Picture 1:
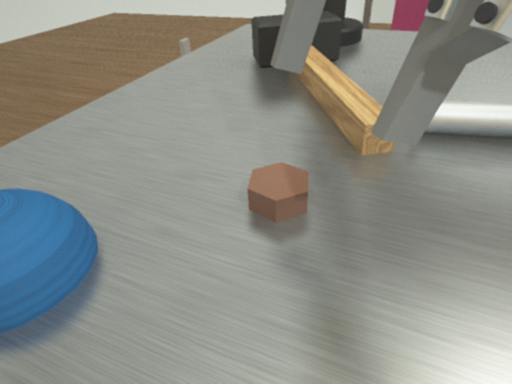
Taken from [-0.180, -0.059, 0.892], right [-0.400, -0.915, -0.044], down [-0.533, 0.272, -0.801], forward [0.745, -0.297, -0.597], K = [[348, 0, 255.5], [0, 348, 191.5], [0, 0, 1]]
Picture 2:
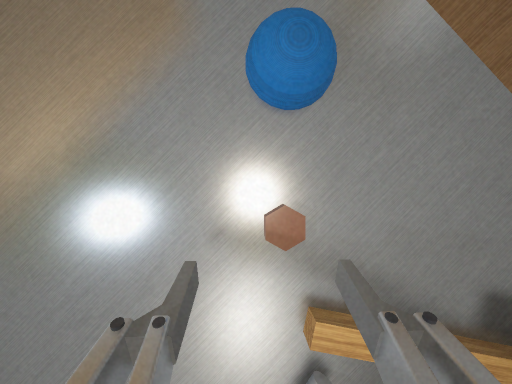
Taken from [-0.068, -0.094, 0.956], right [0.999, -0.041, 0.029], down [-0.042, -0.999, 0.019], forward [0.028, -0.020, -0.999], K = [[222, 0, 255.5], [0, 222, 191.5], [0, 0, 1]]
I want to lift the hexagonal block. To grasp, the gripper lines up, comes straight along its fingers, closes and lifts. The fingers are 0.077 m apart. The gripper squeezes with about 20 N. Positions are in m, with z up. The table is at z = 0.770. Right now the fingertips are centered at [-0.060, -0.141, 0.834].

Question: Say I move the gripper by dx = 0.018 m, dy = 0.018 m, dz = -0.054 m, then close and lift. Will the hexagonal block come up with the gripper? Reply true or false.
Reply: true
